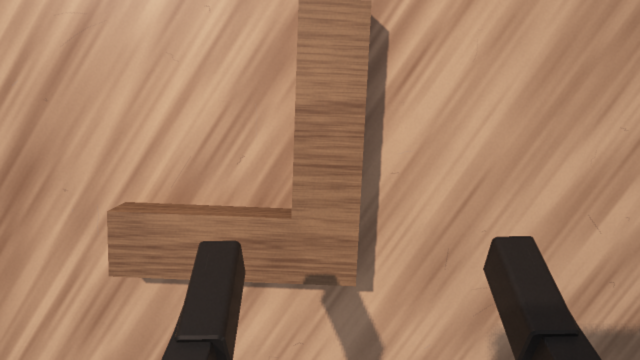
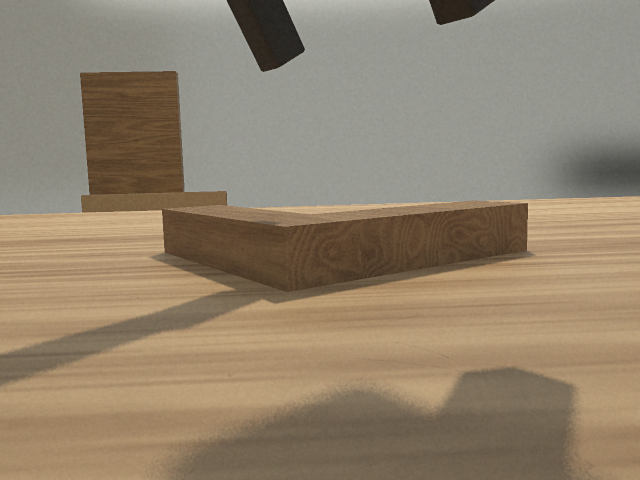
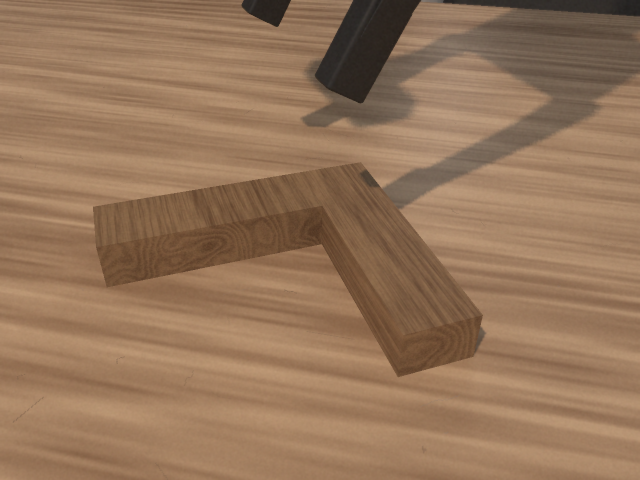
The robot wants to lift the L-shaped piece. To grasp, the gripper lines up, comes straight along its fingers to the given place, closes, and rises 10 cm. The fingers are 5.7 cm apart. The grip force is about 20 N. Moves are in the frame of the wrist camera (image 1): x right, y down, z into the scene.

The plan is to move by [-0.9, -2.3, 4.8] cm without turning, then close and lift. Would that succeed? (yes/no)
yes

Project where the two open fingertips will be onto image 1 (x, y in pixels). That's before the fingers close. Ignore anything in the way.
[241, 166] and [410, 163]
